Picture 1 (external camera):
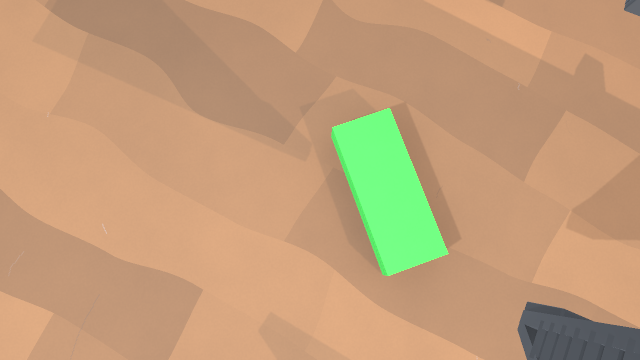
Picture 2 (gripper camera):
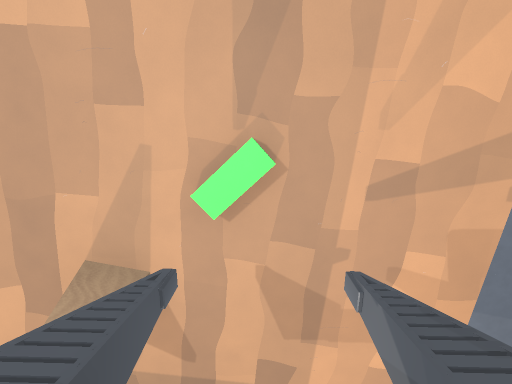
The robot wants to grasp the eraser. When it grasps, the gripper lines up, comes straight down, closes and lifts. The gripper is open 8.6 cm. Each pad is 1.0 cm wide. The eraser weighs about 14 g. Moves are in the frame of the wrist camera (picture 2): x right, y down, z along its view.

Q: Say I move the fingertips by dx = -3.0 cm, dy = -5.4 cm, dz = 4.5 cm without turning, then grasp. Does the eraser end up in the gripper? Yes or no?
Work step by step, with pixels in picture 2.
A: Open fingertips: [157, 178] and [277, 179]
Their height above the table: 0.6 cm
Way in: clear.
The fingers overlap it by 0.7 cm from their tips.
Width at the pads: 3.6 cm
Once gripped, the pads press on it about 10° from head-on.
Weight: about 14 g
Center of mass: [233, 178], 0.1 cm horizontally from the middle of where it's gripped
The pads can hold that.
Answer: Yes
